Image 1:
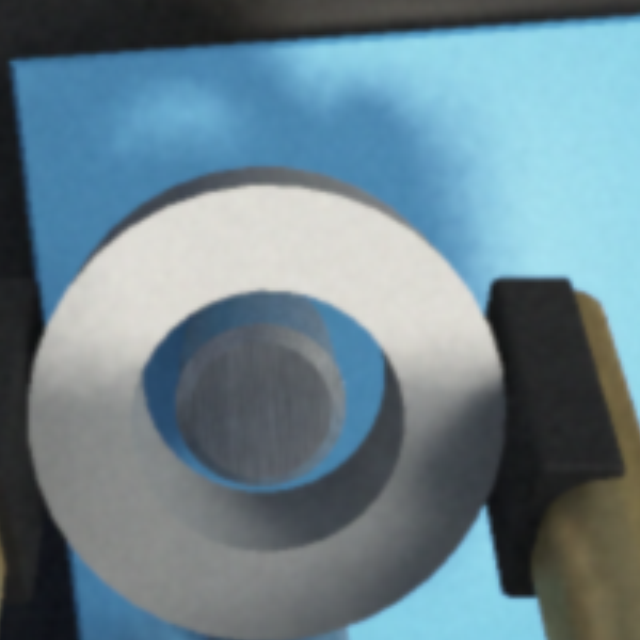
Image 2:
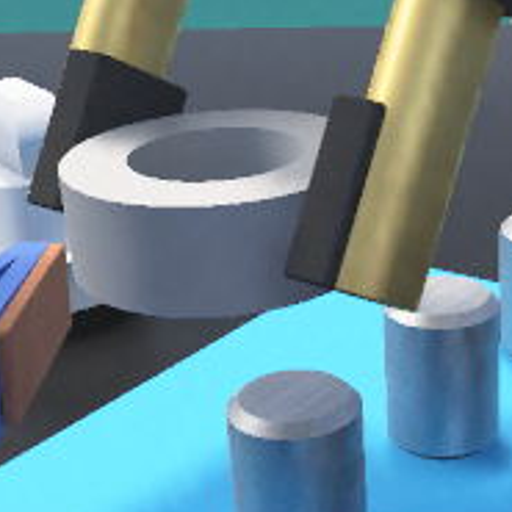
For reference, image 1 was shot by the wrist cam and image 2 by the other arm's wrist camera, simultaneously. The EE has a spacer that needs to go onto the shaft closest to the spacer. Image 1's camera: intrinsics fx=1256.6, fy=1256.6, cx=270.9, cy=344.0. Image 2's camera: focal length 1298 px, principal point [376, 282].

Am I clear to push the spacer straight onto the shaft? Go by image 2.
No. Move the spacer 8.8 mm right and 9.6 mm to the far side. Then guide it straight on.

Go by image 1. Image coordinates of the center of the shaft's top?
[261, 411]

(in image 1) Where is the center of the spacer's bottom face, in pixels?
[263, 377]

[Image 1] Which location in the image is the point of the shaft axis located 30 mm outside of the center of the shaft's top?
[267, 499]

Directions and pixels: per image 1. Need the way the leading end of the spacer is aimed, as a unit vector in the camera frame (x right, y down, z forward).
[-0.03, -0.25, 0.97]

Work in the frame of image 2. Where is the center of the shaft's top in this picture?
[293, 394]

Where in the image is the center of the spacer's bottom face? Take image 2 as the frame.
[225, 255]

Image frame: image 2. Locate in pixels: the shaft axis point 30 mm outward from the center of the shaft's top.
[282, 220]

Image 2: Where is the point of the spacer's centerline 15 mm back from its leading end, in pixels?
[216, 157]

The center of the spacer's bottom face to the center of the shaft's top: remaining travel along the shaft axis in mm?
28.8 mm

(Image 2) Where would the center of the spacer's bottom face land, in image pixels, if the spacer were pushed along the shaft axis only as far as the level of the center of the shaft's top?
[240, 428]

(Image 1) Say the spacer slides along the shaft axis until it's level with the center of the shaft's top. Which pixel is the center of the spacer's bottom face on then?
[258, 312]

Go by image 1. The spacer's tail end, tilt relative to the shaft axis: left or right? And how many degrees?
0°
